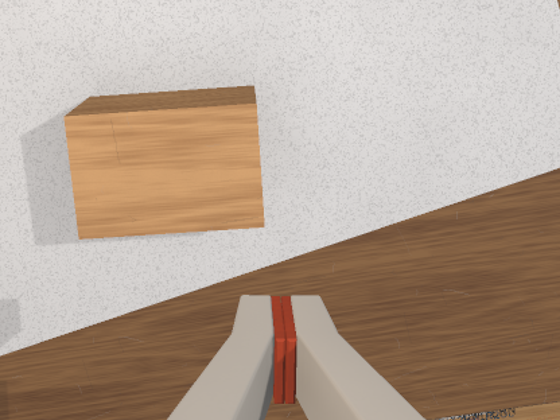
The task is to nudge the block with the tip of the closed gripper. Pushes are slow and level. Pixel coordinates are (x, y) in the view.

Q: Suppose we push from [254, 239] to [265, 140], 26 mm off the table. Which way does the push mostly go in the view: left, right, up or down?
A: up

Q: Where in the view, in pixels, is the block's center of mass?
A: [171, 157]

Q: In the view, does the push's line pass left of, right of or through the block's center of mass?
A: Right of it

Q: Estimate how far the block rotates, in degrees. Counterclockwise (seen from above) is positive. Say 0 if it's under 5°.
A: 40
